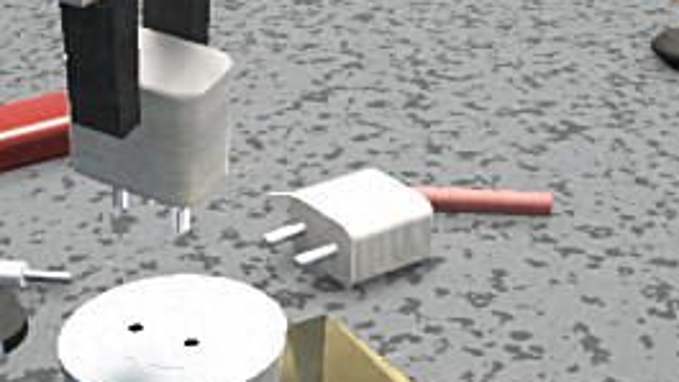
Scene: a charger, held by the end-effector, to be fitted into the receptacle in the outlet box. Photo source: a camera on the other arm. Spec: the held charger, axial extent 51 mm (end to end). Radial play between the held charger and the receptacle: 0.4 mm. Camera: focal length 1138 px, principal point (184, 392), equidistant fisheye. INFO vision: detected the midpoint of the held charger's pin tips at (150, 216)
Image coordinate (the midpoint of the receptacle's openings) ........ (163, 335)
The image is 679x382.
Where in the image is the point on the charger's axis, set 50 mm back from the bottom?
(147, 58)

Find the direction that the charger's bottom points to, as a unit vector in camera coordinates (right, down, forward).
[-0.01, 0.67, 0.74]

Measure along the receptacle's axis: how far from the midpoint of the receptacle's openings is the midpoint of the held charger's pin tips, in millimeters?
38.3 mm

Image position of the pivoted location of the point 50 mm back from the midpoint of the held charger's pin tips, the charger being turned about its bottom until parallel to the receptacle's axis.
(131, 40)

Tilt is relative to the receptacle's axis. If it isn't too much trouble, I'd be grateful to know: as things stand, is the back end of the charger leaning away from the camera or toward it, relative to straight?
Toward

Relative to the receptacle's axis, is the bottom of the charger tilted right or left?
Left

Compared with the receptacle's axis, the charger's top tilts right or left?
Right

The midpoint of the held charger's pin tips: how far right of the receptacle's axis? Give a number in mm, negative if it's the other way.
0.1

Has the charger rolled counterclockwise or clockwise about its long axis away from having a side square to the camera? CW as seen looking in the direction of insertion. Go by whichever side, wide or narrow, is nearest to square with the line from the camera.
Clockwise

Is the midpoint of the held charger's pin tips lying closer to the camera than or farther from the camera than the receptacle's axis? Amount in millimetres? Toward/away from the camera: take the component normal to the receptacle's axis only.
Closer, 0.1 mm
